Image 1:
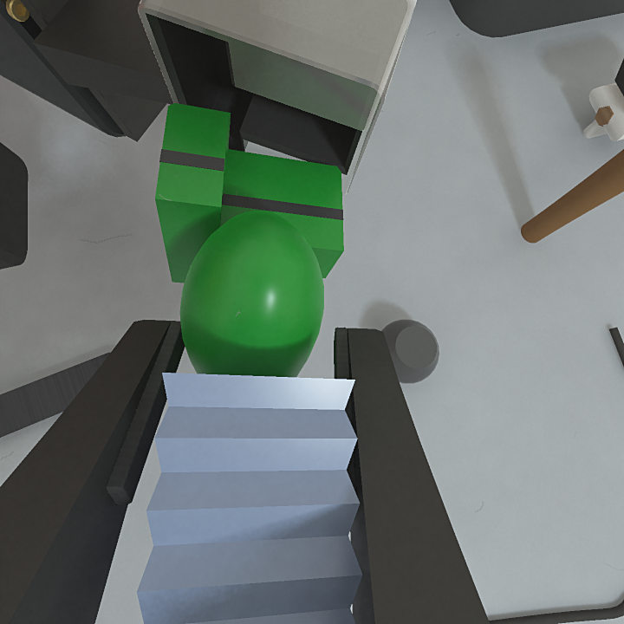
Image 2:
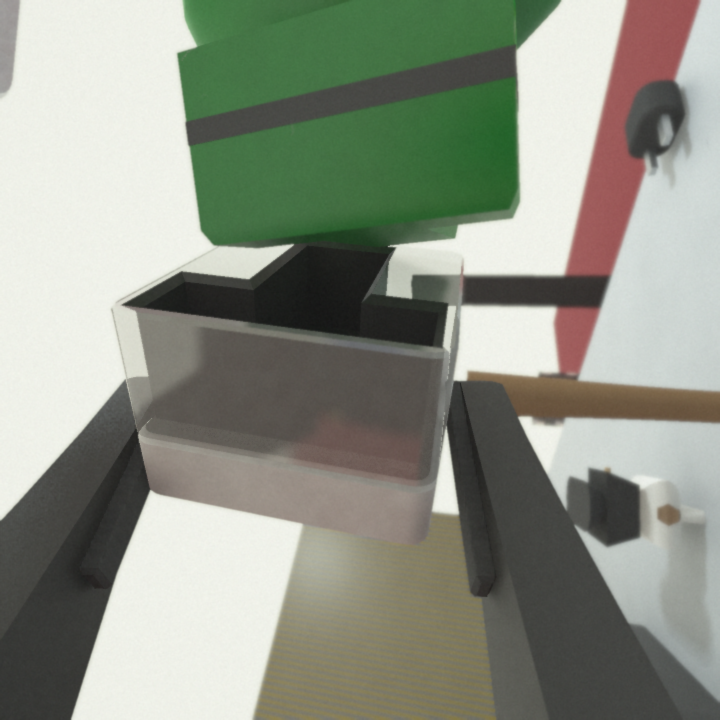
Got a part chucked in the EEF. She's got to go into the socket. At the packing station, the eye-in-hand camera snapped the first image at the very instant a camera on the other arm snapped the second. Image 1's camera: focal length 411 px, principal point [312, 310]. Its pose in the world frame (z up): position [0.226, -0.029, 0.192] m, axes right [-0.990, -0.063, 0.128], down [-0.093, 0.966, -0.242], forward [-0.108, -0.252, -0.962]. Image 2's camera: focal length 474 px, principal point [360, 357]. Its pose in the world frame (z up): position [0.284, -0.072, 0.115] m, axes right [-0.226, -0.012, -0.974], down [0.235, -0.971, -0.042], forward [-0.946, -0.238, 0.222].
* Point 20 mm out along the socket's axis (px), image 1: [224, 234]
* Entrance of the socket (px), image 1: [265, 124]

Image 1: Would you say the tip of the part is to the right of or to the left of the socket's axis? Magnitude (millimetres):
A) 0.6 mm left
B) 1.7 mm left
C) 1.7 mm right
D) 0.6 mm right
C

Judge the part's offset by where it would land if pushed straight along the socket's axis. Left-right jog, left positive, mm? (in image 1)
1.7 mm

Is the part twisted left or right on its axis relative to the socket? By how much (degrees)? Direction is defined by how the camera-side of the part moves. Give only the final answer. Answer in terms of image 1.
7° right

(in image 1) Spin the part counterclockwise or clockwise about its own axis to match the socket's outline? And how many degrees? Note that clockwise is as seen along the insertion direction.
7° counterclockwise

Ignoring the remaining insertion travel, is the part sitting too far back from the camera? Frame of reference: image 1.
Yes.
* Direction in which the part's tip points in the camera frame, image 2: [0.08, 0.98, 0.16]
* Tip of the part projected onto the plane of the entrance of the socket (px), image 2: [385, 281]
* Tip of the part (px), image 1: [257, 174]
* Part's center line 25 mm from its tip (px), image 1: [251, 303]
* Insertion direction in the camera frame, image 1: [0.31, -0.94, 0.16]
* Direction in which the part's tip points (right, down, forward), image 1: [0.00, -0.95, 0.33]
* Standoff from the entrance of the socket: 5.1 mm

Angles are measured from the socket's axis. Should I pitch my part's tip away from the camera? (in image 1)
No.
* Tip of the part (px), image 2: [388, 237]

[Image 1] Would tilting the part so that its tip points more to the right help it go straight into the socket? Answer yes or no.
yes

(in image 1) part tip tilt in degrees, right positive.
-14
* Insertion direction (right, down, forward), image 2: [-0.05, 0.88, 0.47]
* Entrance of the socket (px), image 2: [320, 274]
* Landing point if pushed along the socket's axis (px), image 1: [266, 149]
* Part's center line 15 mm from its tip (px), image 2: [378, 93]

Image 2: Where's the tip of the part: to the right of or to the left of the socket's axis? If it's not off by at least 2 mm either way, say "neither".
Right

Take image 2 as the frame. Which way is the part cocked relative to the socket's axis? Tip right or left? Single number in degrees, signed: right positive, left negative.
7

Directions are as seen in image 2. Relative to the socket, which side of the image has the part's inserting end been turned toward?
Right
